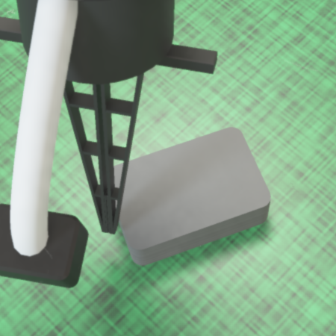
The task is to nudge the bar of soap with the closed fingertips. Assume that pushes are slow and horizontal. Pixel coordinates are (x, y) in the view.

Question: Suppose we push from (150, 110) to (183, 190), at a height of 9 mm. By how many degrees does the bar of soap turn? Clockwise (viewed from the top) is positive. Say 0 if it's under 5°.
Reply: 0
